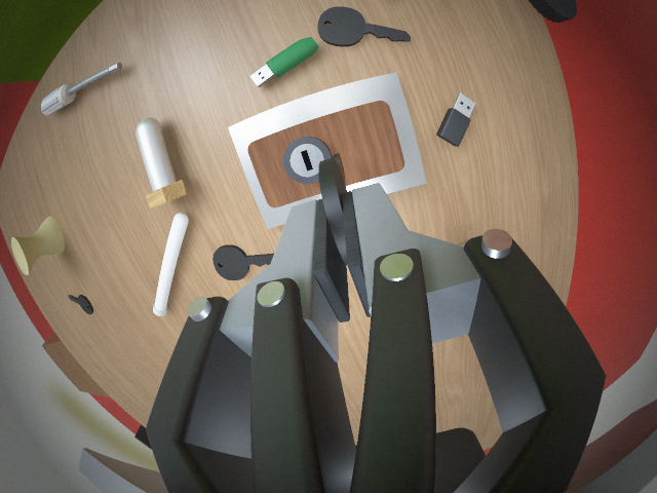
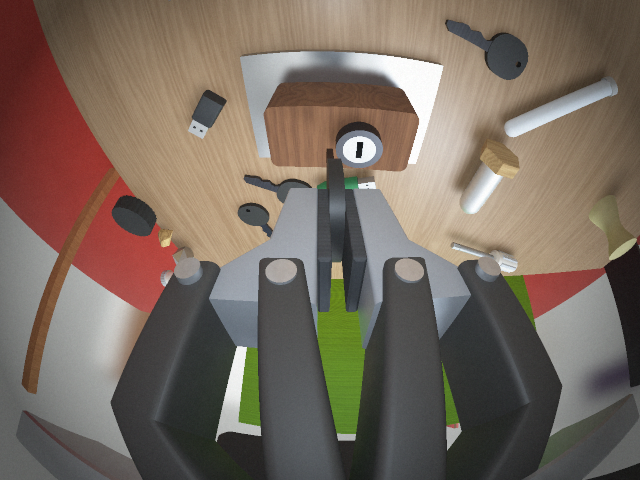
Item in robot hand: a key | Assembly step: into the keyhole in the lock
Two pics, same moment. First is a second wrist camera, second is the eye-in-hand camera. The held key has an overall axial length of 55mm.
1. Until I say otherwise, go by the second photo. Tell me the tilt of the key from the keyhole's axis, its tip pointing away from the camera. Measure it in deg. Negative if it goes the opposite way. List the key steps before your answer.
If it were straight, the key would be seen about 37° from end-on
It's seen about 21° from end-on
Its tail end leans 37 - 21 = 16° closer to the camera, so its tip points farther from the camera
Answer: 16
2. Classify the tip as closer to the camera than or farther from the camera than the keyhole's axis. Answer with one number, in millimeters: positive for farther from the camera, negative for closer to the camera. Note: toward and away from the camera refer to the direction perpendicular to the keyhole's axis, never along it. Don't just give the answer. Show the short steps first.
Tip at (329, 155), keyhole at (359, 150)
Gap along the axis ≈ 7.8 mm
Pushed straight in, it lands at (329, 145)
Its miss has a component of 5.5 px closer to the camera
Scale that way ≈ 1.83 px/mm
Offset = 5.5 / 1.83 = 3.0 mm
Answer: -3.0
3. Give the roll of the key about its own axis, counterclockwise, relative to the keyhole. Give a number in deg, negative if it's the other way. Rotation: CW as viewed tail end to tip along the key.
0
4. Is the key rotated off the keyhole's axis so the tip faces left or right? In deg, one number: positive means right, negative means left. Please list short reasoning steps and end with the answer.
Tip at (329, 155)
50 mm back along its center line: (335, 230)
If it were straight, that would be at (323, 264)
The difference has a component of 14.3 px right
At about 3.75 px/mm, that's 14.3 / 3.75 = 3.8 mm
Its tail end leans asin(3.8 / 50) = 4° that way, so its tip points left
Answer: -4
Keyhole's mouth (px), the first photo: (306, 160)
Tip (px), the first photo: (337, 156)
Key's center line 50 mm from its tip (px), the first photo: (343, 232)
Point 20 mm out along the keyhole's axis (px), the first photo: (300, 165)
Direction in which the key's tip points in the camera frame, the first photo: [0.00, -0.65, 0.76]
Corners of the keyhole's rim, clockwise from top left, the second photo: (357, 141), (363, 142), (361, 158), (355, 157)
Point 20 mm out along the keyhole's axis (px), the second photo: (362, 180)
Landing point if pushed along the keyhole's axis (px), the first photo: (337, 155)
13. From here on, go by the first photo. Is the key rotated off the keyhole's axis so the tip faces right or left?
Left
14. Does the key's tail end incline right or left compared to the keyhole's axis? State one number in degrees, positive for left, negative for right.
-2
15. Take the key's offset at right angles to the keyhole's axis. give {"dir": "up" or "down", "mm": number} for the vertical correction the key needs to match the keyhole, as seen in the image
{"dir": "down", "mm": 2.2}
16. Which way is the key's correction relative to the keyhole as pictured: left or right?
Left
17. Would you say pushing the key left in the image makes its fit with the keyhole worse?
No
